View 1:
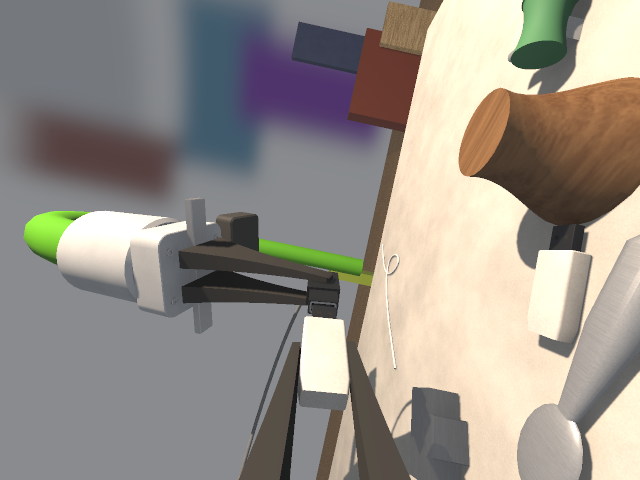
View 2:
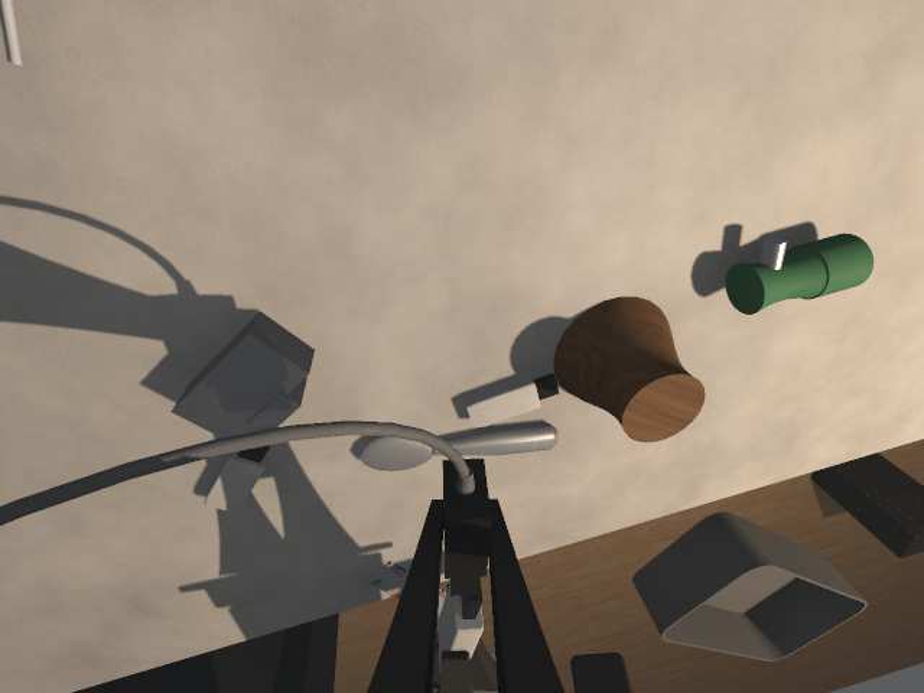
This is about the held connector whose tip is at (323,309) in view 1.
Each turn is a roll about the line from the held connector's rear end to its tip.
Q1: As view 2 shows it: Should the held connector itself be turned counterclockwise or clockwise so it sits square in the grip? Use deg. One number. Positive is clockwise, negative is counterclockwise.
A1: +7
